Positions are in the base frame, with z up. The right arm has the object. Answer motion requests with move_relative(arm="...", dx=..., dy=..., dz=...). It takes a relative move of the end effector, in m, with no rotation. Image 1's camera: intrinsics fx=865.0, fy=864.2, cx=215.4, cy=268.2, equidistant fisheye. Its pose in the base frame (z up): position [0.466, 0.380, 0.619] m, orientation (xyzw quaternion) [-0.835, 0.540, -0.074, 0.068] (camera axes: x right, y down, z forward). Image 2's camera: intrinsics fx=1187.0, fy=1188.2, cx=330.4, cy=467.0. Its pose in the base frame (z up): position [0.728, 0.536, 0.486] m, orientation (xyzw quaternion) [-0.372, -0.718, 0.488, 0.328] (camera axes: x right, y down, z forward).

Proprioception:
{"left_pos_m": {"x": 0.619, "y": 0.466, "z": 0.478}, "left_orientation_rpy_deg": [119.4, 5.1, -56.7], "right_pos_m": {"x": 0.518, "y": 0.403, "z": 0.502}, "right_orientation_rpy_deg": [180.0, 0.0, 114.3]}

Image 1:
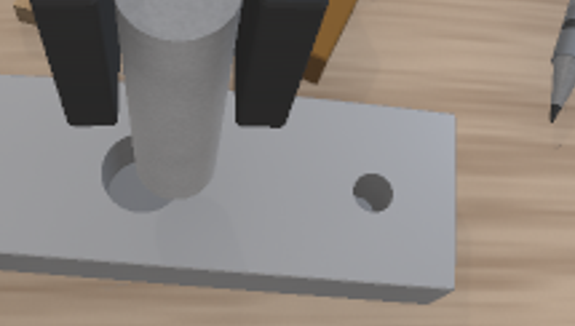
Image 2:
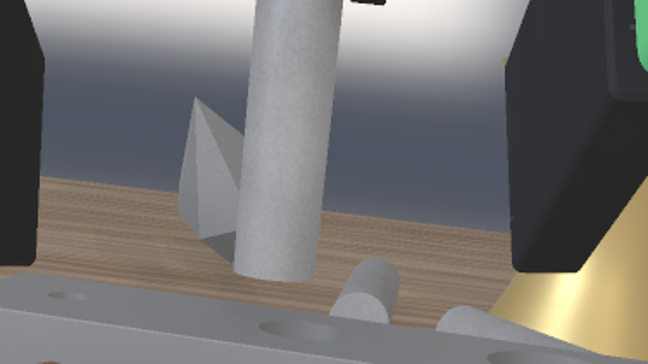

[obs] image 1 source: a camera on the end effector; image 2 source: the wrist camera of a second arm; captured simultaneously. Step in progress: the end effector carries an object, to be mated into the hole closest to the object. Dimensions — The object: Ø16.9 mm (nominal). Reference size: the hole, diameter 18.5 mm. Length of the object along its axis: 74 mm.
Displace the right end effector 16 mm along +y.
move_relative(arm="right", dx=0.000, dy=0.016, dz=0.000)
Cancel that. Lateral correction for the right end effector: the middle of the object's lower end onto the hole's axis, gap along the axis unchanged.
move_relative(arm="right", dx=-0.002, dy=0.007, dz=0.000)
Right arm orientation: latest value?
[180.0, 0.0, 114.3]
